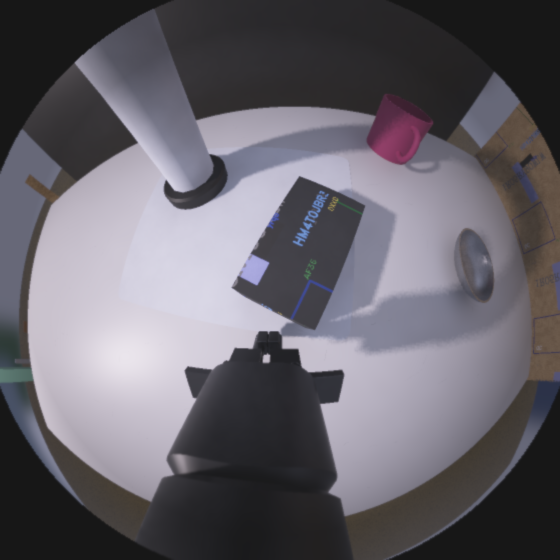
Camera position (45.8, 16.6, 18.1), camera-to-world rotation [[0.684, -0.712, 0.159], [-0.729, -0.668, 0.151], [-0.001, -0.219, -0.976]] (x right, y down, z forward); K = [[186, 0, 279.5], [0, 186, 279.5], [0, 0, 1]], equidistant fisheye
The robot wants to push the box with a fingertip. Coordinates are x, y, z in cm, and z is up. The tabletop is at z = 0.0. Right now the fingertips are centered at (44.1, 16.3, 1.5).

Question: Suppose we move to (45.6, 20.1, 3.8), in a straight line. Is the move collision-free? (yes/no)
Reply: no

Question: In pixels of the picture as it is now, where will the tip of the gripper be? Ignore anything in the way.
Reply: (245, 292)

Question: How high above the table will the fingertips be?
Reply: 3.8 cm

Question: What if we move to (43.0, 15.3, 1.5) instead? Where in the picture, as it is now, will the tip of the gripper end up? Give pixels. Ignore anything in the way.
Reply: (269, 354)

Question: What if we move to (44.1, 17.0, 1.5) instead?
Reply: (263, 332)

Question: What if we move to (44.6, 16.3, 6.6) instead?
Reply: (270, 339)
